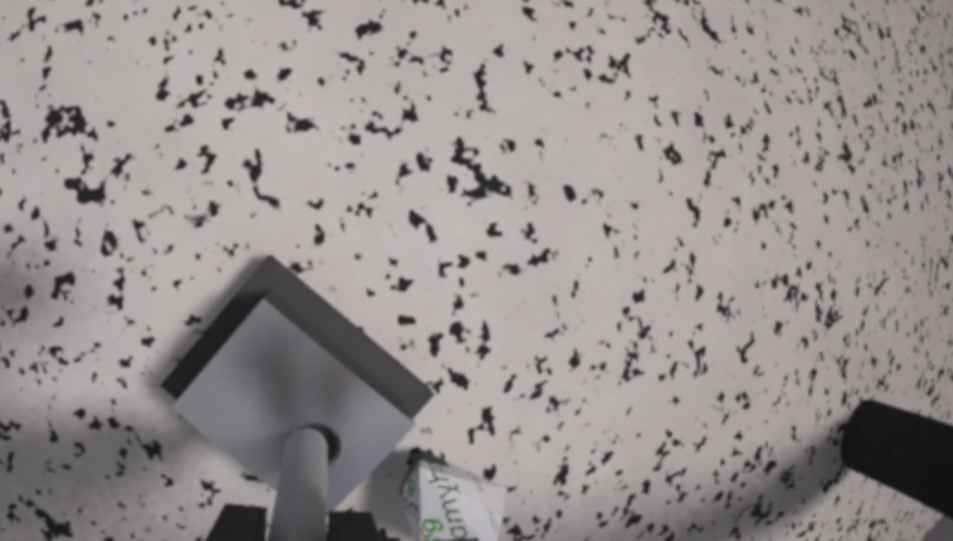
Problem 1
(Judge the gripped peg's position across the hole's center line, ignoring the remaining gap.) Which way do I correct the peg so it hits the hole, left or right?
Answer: right
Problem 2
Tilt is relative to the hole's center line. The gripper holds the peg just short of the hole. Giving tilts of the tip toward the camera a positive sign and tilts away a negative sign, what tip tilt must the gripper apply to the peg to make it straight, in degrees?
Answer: -2°
